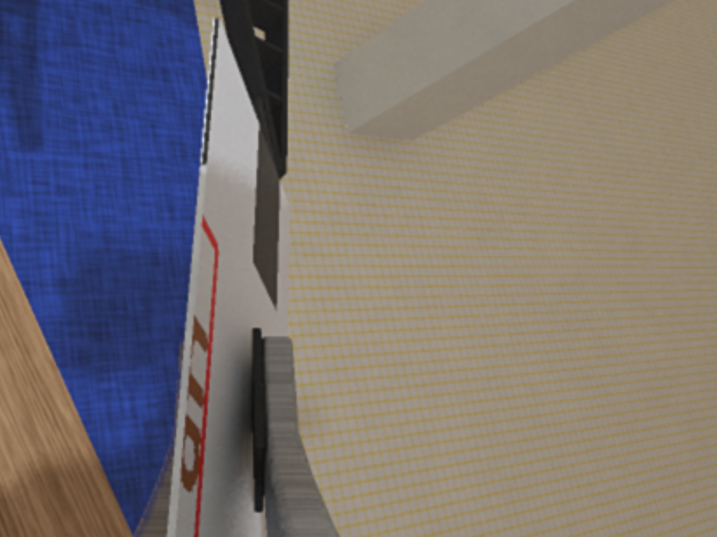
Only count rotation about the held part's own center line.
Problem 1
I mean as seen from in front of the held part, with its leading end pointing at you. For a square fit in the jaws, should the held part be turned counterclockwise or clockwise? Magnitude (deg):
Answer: counterclockwise, 14°
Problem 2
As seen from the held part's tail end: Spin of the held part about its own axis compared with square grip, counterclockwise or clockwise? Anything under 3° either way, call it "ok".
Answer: counterclockwise
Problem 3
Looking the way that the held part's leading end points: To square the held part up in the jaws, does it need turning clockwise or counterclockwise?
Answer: clockwise
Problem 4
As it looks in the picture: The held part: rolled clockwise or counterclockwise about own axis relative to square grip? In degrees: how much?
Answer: counterclockwise, 14°
